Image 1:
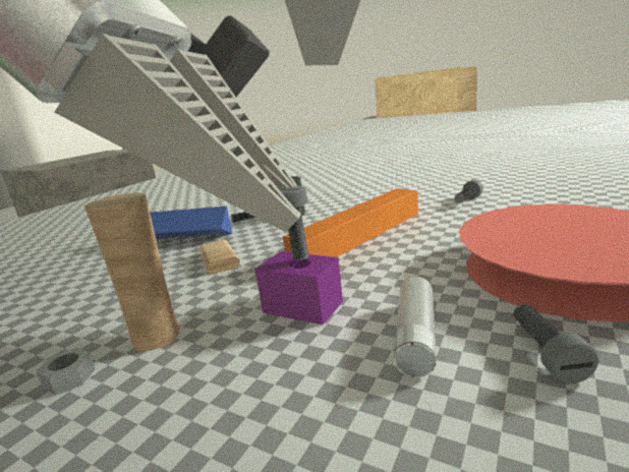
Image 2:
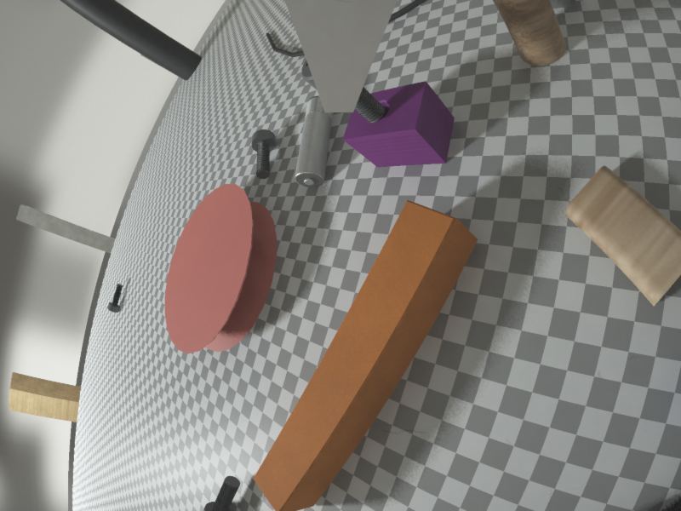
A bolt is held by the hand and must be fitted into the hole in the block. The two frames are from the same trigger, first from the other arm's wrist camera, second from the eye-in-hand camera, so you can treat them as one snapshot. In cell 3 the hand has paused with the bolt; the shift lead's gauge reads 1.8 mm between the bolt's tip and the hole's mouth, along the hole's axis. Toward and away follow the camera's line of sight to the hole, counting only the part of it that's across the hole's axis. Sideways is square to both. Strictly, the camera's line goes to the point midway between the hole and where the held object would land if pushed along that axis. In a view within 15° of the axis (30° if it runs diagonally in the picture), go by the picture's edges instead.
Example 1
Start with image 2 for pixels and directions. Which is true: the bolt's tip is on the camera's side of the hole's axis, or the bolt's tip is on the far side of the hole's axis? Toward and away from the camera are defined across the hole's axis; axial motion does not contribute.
Camera's side

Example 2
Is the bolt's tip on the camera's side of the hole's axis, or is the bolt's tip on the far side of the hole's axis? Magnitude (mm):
3 mm to the camera's side

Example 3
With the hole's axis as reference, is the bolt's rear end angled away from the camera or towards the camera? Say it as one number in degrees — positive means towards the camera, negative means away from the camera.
+3
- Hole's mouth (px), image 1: x=299, y=263
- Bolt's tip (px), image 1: x=300, y=257
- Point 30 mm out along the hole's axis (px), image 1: x=291, y=201
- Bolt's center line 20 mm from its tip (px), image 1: x=293, y=216
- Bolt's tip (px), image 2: x=375, y=114
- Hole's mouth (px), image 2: x=378, y=110
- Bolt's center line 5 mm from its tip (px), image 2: x=368, y=106
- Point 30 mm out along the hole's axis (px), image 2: x=324, y=62
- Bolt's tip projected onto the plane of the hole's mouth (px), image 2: x=378, y=116
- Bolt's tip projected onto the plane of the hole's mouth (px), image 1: x=301, y=260

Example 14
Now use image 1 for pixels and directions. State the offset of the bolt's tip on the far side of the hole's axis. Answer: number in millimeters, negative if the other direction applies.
+3
